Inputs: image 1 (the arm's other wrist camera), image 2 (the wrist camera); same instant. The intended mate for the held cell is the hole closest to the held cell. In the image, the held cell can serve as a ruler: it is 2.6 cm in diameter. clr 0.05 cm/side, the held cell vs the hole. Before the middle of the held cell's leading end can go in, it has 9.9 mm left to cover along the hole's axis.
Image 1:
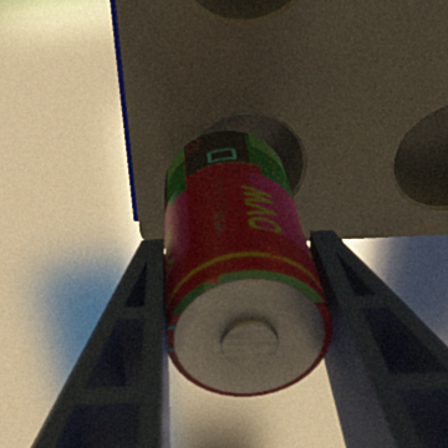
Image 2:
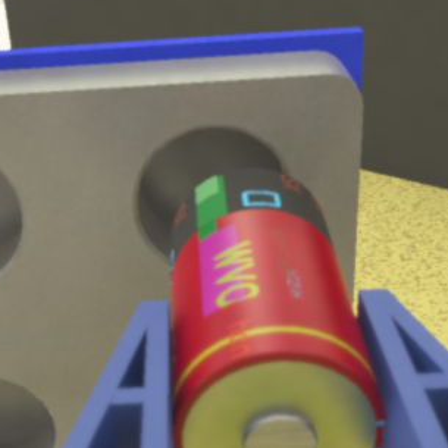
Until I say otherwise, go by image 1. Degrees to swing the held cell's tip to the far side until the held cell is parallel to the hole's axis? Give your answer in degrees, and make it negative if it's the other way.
-4
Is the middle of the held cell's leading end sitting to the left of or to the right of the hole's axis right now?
Left
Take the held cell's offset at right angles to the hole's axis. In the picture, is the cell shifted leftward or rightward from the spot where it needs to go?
It's shifted leftward.
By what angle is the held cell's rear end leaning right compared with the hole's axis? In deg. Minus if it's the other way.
1
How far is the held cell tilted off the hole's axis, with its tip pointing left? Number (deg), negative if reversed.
1
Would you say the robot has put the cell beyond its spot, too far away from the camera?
No
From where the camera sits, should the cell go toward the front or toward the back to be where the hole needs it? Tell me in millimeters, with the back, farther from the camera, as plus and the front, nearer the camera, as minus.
+3.0 mm
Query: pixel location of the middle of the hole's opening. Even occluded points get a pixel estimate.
(244, 169)
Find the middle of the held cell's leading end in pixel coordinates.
(224, 185)
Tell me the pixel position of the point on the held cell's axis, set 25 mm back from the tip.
(234, 250)
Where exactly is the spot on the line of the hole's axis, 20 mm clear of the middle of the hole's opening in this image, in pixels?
(253, 220)
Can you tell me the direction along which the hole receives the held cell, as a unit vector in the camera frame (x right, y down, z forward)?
[0.00, -0.63, 0.78]
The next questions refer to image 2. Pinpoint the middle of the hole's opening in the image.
(214, 204)
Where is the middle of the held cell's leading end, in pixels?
(247, 238)
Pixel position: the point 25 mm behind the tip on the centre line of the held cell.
(261, 322)
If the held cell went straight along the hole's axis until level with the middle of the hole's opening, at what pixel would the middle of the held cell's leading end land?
(243, 215)
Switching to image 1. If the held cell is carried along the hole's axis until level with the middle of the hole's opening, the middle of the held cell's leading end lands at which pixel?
(221, 162)
